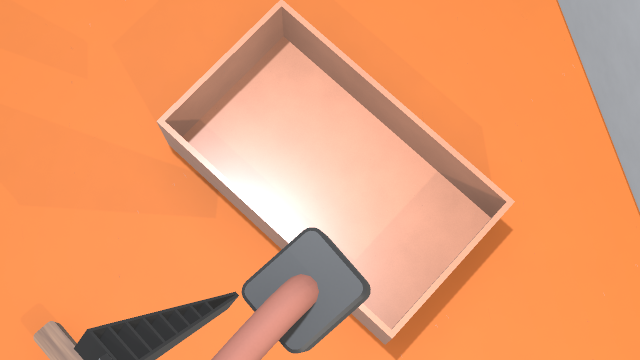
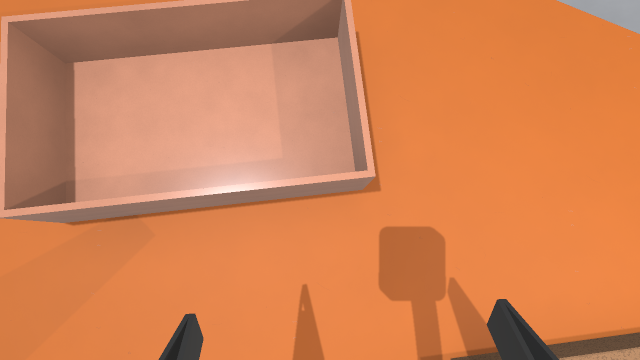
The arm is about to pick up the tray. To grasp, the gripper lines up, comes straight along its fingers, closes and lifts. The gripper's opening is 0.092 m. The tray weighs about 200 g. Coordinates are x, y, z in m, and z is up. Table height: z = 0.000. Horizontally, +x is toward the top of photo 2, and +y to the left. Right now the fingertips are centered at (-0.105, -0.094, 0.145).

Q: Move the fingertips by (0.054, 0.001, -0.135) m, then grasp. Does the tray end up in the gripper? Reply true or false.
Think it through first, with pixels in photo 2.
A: Open fingertips: (260, 201) and (393, 196)
Their height above the table: 0.010 m
Way in: a finger hits the tray at (255, 198).
Answer: false

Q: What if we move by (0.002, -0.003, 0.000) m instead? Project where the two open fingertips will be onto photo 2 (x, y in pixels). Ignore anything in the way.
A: (208, 320) and (499, 306)

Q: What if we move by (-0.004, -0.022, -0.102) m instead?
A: (289, 294) and (446, 287)
